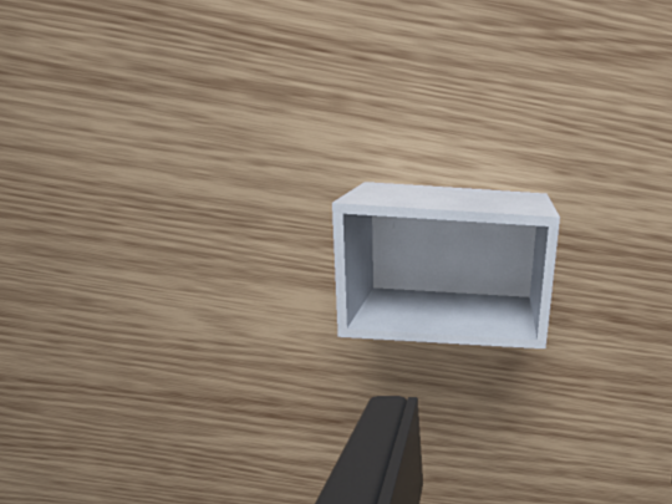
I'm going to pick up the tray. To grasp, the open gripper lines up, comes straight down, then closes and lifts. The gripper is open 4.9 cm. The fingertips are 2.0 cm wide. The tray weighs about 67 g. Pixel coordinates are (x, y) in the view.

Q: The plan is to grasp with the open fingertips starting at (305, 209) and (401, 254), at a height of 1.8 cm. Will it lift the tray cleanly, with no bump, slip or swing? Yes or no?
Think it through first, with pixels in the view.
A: Way in: clear.
The fingers overlap it by 3.7 cm from their tips.
Width at the pads: 1.1 cm
Once gripped, the pads press on it head-on.
Weight: about 67 g
Center of mass: (450, 257), 4.4 cm horizontally from the middle of where it's gripped
The pads can hold that.
Answer: Yes
